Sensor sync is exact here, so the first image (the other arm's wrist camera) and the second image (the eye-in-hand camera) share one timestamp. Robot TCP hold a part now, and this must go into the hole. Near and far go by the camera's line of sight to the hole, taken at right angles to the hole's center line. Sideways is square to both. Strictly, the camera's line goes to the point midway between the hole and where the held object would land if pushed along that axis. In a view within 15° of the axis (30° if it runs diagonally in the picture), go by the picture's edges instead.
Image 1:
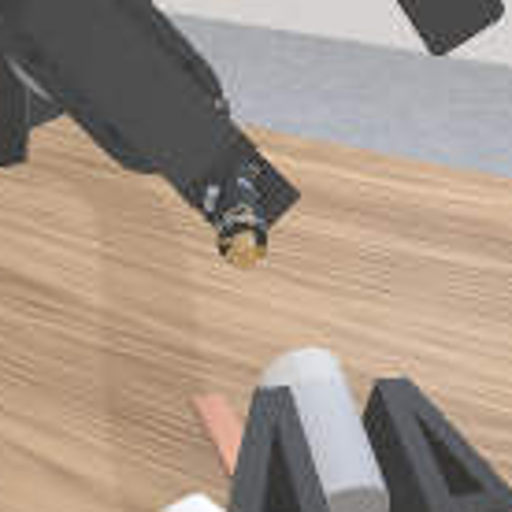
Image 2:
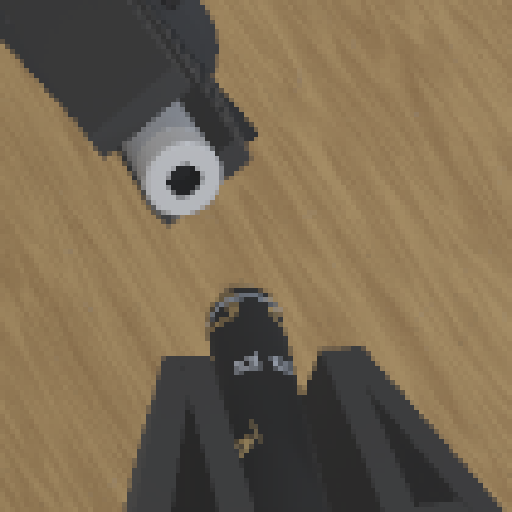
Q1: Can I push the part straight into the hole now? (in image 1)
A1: No. Tilt the part's rear end 4° left and 9° toward the camera, pivoting on its tip. Shift the part 2.3 mm right and 0.9 mm toward the camera. Then guide it straight in.
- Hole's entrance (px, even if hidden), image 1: (299, 375)
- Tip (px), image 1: (245, 259)
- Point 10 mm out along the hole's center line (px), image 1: (283, 326)
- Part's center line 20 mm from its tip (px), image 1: (235, 203)
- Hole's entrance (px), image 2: (184, 180)
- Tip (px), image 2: (238, 297)
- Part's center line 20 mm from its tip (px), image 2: (257, 391)
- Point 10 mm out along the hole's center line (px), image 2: (202, 211)
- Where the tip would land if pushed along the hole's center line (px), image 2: (182, 197)
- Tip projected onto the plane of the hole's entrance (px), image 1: (284, 384)
